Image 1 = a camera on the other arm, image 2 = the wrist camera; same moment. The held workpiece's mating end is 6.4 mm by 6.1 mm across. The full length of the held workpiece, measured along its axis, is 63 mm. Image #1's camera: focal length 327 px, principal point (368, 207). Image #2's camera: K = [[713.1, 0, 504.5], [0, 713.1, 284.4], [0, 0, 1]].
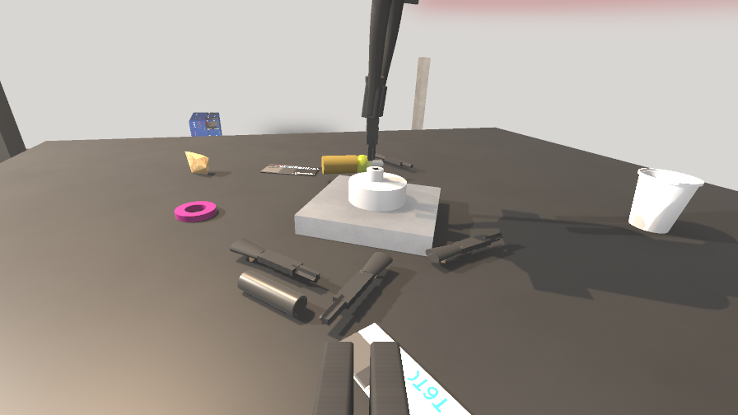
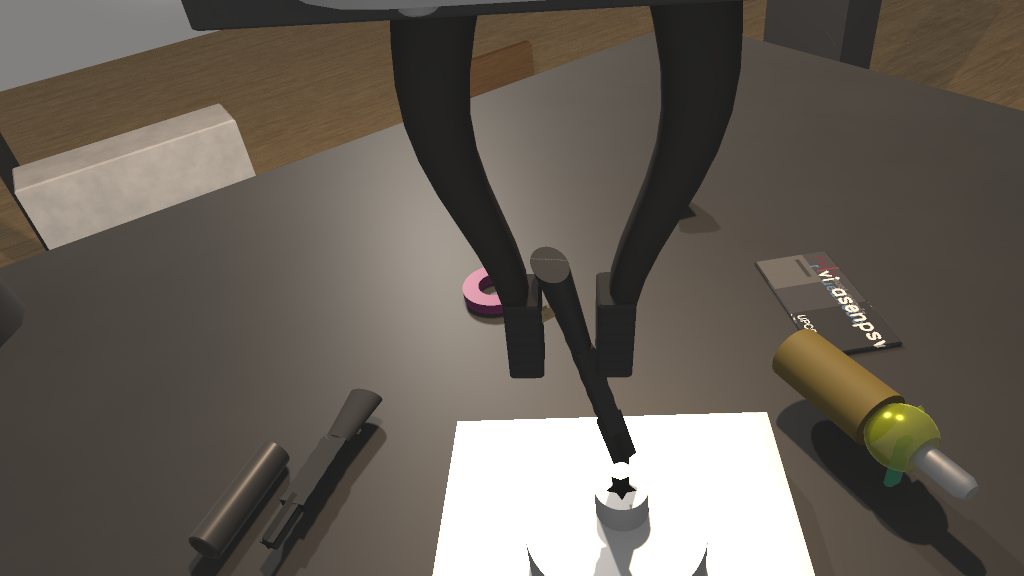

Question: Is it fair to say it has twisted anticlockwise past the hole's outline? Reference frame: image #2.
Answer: Yes
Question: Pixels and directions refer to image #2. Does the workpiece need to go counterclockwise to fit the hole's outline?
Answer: No
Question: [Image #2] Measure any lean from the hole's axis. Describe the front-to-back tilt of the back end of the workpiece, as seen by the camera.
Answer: Leaning toward the camera
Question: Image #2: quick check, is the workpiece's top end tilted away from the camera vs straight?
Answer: no
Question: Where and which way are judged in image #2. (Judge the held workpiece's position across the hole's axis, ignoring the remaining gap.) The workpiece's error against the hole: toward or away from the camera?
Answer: Away
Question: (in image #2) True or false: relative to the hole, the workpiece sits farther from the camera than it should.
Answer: True
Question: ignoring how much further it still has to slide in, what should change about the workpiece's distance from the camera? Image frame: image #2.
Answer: make it closer
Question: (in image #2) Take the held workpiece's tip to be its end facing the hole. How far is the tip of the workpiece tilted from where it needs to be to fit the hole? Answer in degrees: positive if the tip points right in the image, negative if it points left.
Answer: +12°
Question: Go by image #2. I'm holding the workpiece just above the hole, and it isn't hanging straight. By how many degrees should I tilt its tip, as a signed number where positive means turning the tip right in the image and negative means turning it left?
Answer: -12°
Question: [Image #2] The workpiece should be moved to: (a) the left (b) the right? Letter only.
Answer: a
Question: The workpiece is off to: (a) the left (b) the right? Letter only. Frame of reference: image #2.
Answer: b
